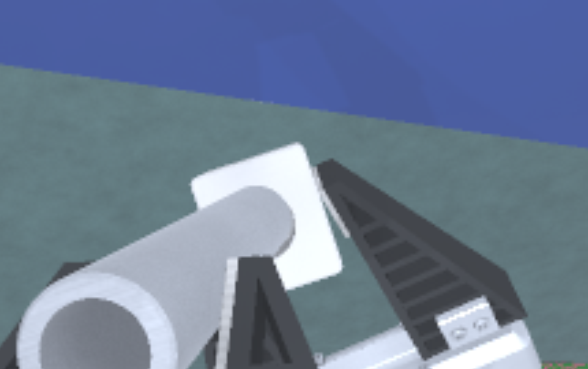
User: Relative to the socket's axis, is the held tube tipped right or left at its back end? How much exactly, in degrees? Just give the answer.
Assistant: Left, 5°

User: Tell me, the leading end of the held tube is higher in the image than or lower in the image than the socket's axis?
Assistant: Higher

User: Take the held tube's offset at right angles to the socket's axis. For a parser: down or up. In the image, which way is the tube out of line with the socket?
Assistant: up

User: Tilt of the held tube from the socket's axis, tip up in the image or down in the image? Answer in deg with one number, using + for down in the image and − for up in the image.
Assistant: 0

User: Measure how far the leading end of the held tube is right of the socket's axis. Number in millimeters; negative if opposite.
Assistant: -0.9
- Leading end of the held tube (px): (256, 220)
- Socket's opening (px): (260, 226)
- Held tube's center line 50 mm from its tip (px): (222, 248)
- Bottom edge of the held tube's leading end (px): (256, 255)
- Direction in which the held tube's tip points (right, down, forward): [0.06, -0.10, 0.99]
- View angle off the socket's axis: 7°

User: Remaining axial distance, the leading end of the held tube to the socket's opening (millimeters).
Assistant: Hard to tell from nearly end-on: probably 0 to 22 mm. A look from the side would help.
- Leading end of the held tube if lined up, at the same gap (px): (259, 228)
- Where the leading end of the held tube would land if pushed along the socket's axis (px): (256, 219)
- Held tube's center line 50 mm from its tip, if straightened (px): (244, 247)
